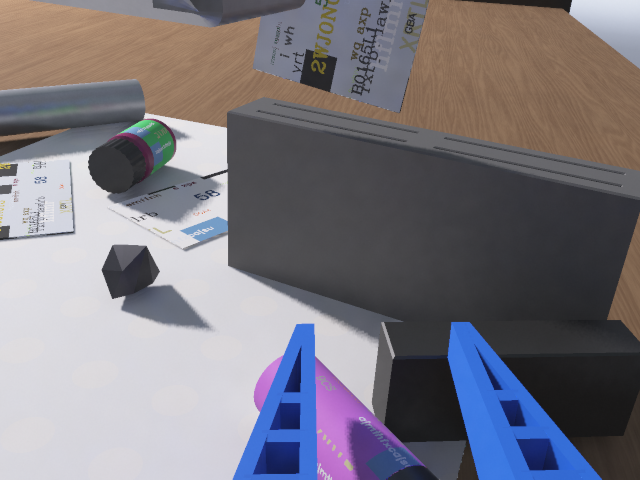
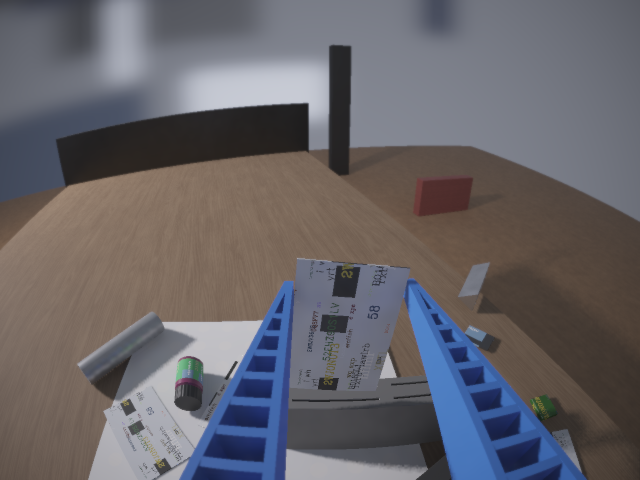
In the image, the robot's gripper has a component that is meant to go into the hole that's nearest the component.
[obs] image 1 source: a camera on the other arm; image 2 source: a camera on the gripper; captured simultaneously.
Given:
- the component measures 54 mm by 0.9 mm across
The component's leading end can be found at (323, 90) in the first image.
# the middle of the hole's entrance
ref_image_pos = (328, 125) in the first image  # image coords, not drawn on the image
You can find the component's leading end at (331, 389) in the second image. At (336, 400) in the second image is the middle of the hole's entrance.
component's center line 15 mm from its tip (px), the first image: (333, 43)
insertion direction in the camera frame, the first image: [-0.06, 0.89, 0.46]
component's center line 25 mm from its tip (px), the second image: (337, 360)
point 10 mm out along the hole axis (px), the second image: (336, 391)
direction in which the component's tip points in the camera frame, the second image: [-0.11, 0.92, 0.37]
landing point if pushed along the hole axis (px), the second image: (331, 399)
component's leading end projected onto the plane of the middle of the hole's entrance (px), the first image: (321, 123)

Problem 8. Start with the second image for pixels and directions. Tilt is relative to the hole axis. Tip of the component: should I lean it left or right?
Right.

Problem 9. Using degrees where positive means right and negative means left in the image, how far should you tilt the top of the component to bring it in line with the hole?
-6°

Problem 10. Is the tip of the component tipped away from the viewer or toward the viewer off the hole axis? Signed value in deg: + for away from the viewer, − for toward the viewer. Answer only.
-7

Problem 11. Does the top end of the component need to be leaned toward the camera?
Yes

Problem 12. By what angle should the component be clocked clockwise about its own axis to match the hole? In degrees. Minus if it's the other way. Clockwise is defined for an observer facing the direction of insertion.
1
